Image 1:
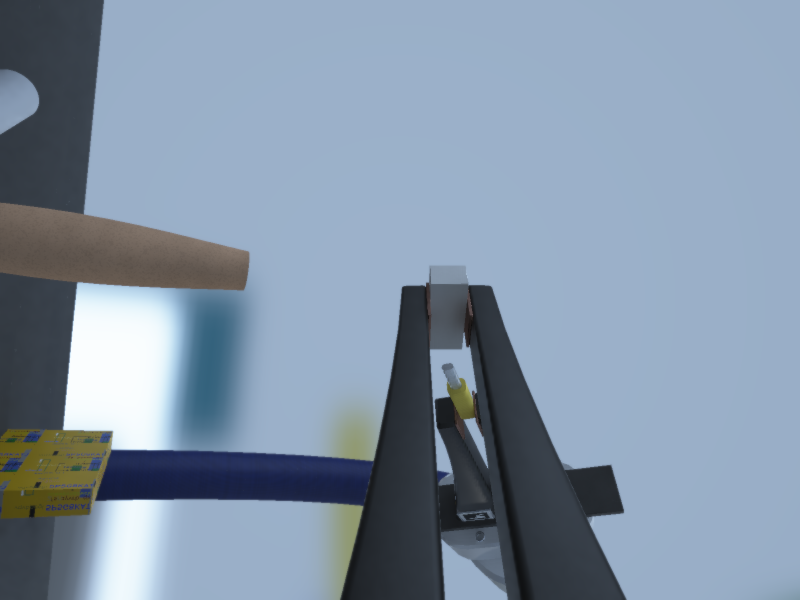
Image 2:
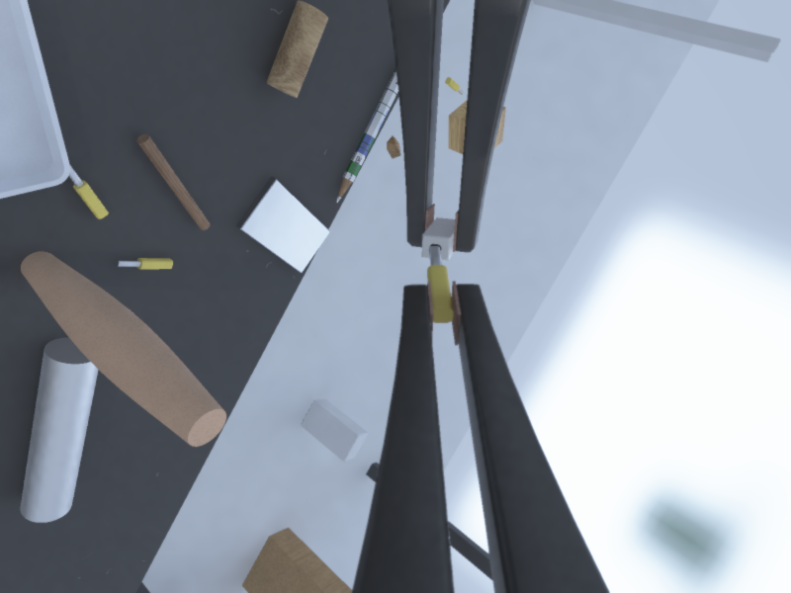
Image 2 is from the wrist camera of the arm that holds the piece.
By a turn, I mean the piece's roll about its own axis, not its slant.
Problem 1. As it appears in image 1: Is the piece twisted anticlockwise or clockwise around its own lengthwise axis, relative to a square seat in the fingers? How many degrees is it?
0°
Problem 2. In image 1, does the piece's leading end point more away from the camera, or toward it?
Toward
